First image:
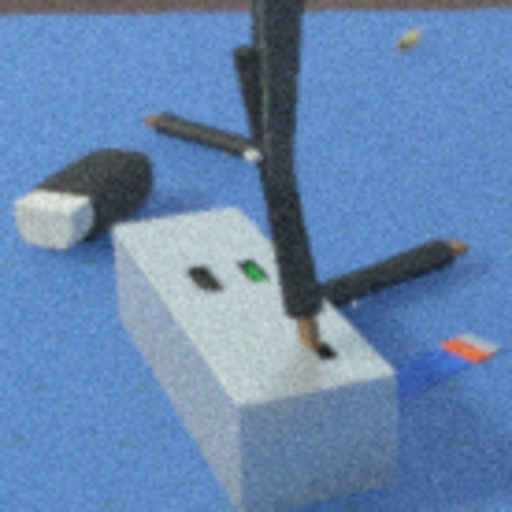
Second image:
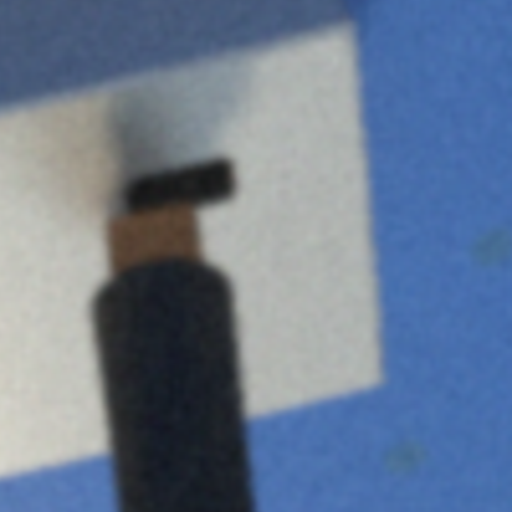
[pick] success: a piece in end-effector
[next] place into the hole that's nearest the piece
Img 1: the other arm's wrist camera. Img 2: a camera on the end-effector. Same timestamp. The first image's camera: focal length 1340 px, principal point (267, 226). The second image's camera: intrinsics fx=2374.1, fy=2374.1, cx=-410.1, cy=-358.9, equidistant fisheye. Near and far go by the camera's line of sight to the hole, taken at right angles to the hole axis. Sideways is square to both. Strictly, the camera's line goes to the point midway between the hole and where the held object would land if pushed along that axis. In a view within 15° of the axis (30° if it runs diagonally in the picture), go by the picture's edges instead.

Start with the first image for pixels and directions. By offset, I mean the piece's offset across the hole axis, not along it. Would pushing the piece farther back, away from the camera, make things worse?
Yes

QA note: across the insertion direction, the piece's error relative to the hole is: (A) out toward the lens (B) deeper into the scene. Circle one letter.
B

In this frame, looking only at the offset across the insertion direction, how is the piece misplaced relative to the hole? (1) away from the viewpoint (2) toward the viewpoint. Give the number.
1

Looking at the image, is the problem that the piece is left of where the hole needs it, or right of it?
It's left of it.

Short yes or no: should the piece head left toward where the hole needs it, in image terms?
No

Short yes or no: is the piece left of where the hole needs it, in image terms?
Yes

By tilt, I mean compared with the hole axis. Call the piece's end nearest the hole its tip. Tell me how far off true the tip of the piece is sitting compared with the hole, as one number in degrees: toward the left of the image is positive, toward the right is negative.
-10°

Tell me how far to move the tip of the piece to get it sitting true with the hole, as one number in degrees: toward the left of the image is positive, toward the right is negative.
10°

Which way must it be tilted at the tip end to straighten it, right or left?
left

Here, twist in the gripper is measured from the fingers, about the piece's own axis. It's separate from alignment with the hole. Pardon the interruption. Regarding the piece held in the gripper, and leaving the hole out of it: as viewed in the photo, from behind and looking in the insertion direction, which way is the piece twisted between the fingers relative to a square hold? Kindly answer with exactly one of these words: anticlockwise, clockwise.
anticlockwise

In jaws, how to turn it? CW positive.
+17°

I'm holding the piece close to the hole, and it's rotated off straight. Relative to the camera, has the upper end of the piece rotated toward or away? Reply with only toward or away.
away

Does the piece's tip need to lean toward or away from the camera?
It needs to lean away from the camera.
